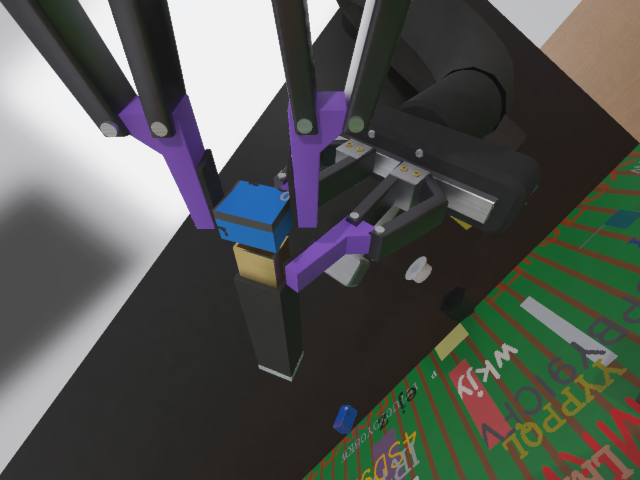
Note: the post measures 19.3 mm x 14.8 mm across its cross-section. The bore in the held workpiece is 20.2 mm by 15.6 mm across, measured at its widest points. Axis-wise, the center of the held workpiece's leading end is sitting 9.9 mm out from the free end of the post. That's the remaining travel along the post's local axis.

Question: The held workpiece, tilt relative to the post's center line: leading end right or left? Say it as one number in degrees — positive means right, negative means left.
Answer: +1
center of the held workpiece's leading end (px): [259, 229]
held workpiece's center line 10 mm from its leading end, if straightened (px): [256, 211]
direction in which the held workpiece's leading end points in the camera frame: [0.02, 0.70, 0.71]
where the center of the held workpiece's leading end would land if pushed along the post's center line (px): [262, 245]
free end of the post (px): [261, 241]
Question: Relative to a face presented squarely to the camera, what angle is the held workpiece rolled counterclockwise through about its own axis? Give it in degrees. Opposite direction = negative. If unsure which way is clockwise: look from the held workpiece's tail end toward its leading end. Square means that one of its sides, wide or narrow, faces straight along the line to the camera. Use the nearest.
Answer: -35
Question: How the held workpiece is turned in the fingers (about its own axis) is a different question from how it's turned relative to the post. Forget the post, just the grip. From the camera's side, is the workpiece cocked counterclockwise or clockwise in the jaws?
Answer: clockwise
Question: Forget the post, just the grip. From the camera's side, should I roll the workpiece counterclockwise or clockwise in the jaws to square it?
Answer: counterclockwise
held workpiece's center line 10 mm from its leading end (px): [256, 211]
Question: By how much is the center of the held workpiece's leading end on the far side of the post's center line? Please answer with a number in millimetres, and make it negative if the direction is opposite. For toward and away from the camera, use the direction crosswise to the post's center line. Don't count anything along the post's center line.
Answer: -2.6
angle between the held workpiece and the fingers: 0°
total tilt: 2°
